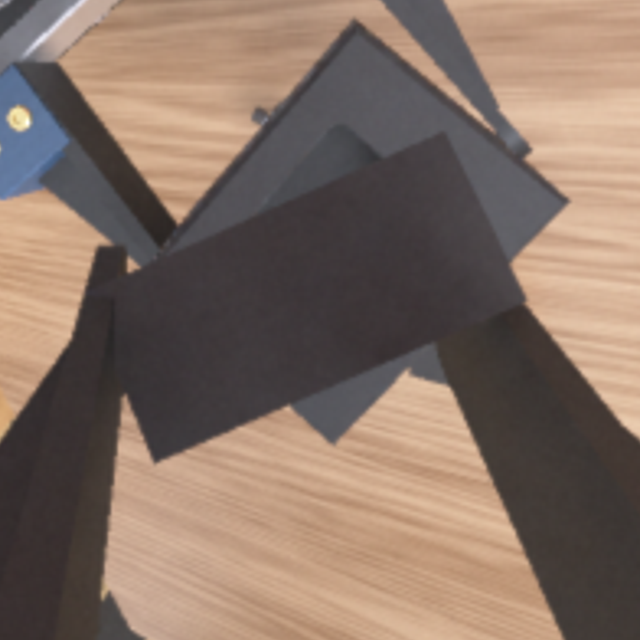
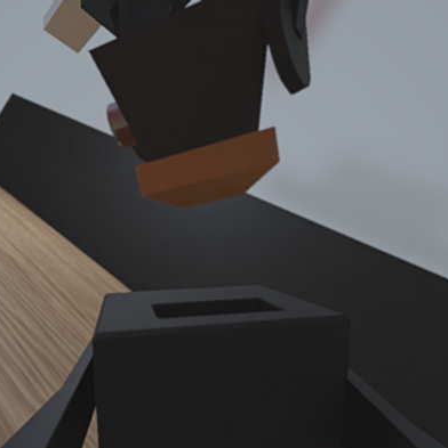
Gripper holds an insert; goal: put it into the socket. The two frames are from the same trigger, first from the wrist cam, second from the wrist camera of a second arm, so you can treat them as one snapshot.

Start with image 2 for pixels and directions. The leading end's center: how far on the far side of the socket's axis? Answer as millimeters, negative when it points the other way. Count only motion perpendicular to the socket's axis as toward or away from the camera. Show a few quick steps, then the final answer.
Image 2: leading end at (213, 201), socket at (215, 306)
Image 1: leading end at (289, 254), socket at (306, 222)
Let g be the gap along the axis, d the offset away from image 2's camera, and s the offset to the right in image 2
s ≈ -0.5 mm
In image 2 it looks 21.7 mm out along the axis: 0.97 g + 0.24 d = 21.7
In image 1 it looks -1.3 mm across the axis (right is positive): 0.67 d - 0.74 s = -1.3
Solving: g = 23.0 mm, d = -2.5 mm
=> -2.5
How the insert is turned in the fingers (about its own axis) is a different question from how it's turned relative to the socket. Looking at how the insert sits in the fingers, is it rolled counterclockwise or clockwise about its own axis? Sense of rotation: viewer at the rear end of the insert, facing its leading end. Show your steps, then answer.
Across its leading end, its midline runs from (184, 207) to (243, 194)
Square in the fingers, that would run from (189, 206) to (240, 195)
So it's rolled about 24° counterclockwise
=> Counterclockwise
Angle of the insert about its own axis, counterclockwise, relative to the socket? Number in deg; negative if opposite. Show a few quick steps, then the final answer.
Across its leading end, its midline runs from (184, 207) to (243, 194)
Matched to the socket, that would run from (185, 207) to (241, 194)
So it's rolled about 25° clockwise
=> -25
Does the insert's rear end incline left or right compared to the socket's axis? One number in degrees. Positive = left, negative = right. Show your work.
Leading end at (213, 201)
30 mm back along its center line: (182, 38)
If it were straight, that would be at (212, 42)
The difference has a component of 29.7 px left
At about 5.36 px/mm, that's 29.7 / 5.36 = 5.5 mm
Its rear end leans asin(5.5 / 30) = 11° that way, so its leading end points right
=> 11
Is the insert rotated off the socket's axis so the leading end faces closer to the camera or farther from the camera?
Farther
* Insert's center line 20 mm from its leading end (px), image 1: (295, 278)
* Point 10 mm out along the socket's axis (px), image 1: (303, 243)
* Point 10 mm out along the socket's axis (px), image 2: (215, 262)
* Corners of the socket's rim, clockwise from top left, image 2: (151, 304), (260, 297), (288, 309), (157, 318)
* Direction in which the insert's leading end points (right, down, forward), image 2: [0.22, 0.95, 0.21]
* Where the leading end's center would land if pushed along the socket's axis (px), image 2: (213, 309)
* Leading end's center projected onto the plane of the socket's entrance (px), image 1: (300, 206)
